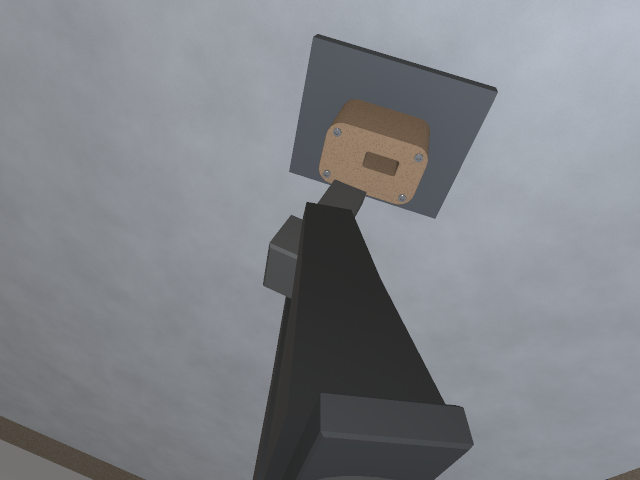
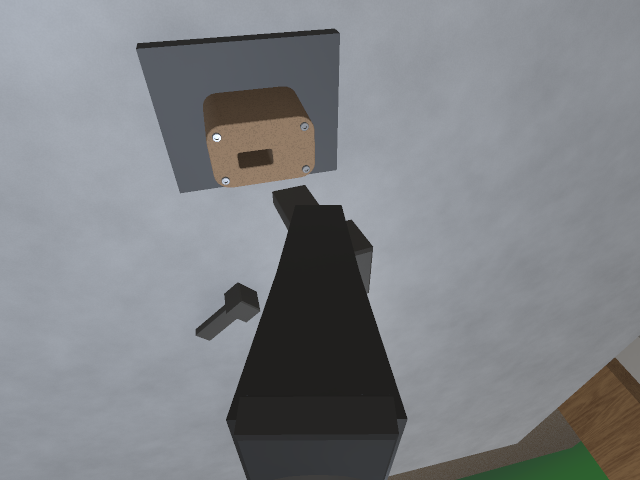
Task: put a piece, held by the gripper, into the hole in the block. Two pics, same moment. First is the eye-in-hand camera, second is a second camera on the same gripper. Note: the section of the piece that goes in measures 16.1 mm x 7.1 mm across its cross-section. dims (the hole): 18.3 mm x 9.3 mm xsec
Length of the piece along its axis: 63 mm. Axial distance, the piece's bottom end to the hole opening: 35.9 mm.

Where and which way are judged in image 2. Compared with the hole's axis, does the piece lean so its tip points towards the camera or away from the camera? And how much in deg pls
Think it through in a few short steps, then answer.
Tip at (288, 193)
10 mm back along its center line: (295, 204)
If it were straight, that would be at (293, 206)
The difference has a component of 0.8 px towards the camera
At about 1.77 px/mm, that's 0.8 / 1.77 = 0.5 mm
Its back end leans asin(0.5 / 10) = 3° that way, so its tip points away from the camera
Answer: Away, 3°
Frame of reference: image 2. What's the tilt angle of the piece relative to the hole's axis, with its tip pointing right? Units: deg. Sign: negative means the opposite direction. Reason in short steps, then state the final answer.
Tip at (288, 193)
10 mm back along its center line: (295, 204)
If it were straight, that would be at (293, 206)
The difference has a component of 2.8 px right
At about 2.23 px/mm, that's 2.8 / 2.23 = 1.3 mm
Its back end leans asin(1.3 / 10) = 7° that way, so its tip points left
Answer: -7
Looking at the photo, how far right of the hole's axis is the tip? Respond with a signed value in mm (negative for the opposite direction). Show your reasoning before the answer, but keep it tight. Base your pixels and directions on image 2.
Tip at (288, 193), hole at (255, 158)
Gap along the axis ≈ 35.9 mm
Pushed straight in, it lands at (275, 156)
Its miss has a component of 19.7 px right
Scale that way ≈ 1.89 px/mm
Offset = 19.7 / 1.89 = 10.4 mm
Answer: 10.4
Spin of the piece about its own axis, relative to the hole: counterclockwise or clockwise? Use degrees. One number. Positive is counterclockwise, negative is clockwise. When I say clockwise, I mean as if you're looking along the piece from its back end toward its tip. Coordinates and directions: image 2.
-1
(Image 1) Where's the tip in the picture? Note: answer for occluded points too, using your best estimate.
(349, 191)
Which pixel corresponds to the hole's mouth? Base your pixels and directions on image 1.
(380, 164)
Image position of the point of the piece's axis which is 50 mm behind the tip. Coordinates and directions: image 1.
(307, 257)
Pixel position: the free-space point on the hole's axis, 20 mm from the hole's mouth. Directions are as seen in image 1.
(375, 181)
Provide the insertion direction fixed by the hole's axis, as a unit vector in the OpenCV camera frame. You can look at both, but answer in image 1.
[0.24, -0.59, 0.77]
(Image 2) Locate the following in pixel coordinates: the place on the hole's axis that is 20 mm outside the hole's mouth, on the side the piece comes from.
(261, 179)
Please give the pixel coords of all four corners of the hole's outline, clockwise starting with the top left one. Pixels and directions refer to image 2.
(237, 153), (272, 148), (273, 164), (239, 169)
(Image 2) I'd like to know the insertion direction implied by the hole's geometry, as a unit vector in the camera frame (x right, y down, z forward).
[-0.26, -0.65, 0.71]
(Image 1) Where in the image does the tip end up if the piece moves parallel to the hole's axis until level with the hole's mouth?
(361, 158)
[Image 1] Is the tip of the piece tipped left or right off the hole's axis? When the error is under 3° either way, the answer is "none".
Right
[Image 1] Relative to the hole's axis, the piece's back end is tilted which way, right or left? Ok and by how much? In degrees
Left, 7°
